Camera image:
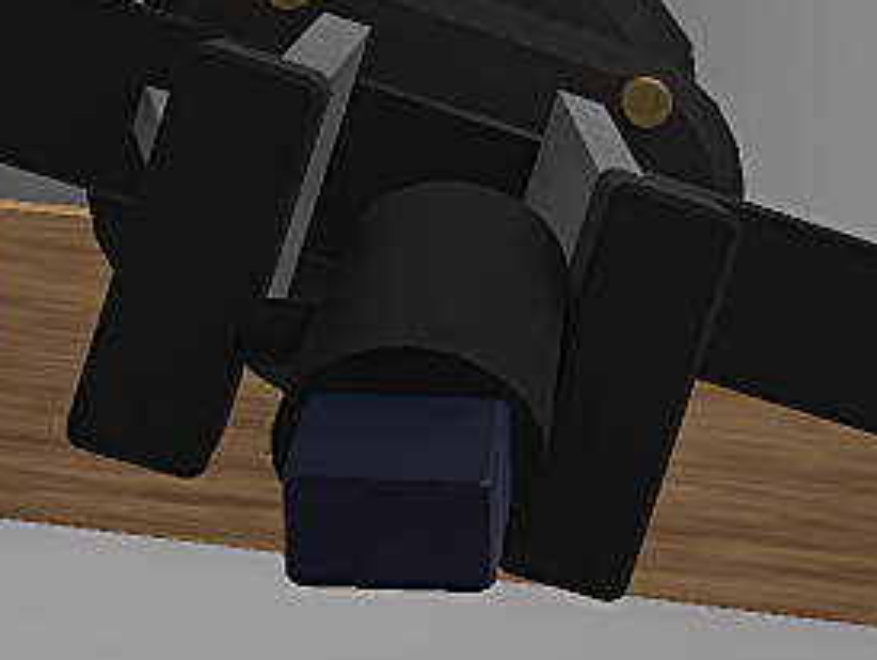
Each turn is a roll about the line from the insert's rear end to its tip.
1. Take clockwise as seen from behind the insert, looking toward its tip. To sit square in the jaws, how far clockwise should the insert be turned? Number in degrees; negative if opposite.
-17
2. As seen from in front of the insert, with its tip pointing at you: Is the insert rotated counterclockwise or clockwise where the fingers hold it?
counterclockwise
